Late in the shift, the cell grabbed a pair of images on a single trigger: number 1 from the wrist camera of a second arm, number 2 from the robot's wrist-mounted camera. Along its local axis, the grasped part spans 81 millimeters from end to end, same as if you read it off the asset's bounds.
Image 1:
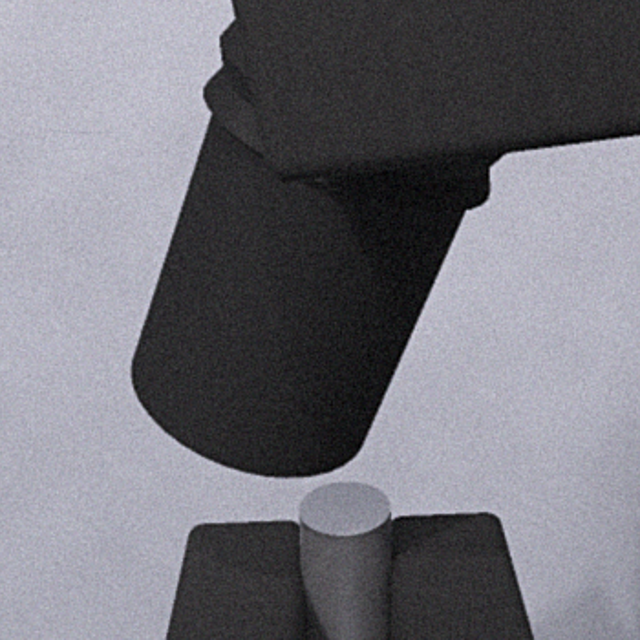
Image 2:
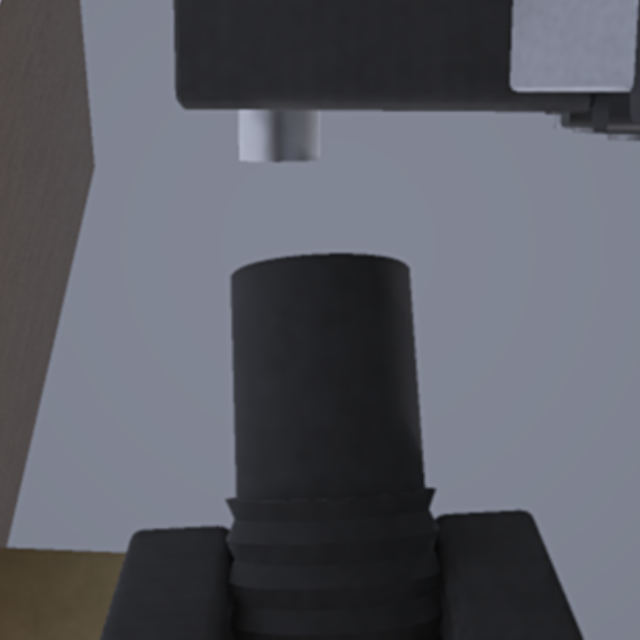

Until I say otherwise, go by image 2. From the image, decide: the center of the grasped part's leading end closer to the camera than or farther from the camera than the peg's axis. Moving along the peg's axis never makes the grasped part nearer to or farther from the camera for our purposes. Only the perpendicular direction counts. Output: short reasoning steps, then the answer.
Image 2: leading end at (320, 272), peg at (279, 159)
Image 1: leading end at (250, 396), peg at (344, 507)
Let g be the gap along the axis, d the offset away from image 2's camera, and s the offset to the right in image 2
s ≈ 3.7 mm
In image 2 it looks 10.9 mm out along the axis: 1.0 g - 0.06 d = 10.9
In image 1 it looks -6.4 mm across the axis (right is positive): -0.99 d - 0.16 s = -6.4
Solving: g = 11.3 mm, d = 5.9 mm
Final answer: farther
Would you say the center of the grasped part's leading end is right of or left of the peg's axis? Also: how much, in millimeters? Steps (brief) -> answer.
Leading end at (320, 272), peg at (279, 159)
Gap along the axis ≈ 11.2 mm
Pushed straight on, it lands at (319, 155)
Its miss has a component of 40.2 px right
Scale that way ≈ 10.92 px/mm
Offset = 40.2 / 10.92 = 3.7 mm
Final answer: right, 3.7 mm
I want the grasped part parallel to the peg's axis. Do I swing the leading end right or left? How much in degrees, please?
right, 2 degrees
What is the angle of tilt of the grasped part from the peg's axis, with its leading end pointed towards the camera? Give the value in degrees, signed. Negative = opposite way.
-22
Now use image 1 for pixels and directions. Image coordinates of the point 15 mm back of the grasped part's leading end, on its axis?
(320, 214)
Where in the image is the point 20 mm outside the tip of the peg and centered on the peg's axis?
(337, 264)
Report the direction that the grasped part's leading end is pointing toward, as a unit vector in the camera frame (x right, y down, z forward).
[-0.35, 0.87, 0.36]
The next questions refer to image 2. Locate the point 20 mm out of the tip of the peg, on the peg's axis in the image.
(281, 378)
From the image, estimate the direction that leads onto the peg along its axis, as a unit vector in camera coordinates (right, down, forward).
[0.00, -0.99, -0.15]
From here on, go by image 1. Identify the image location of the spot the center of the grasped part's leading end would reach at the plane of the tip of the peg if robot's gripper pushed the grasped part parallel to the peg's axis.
(258, 532)
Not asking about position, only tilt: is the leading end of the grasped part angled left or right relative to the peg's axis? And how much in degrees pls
left, 21 degrees
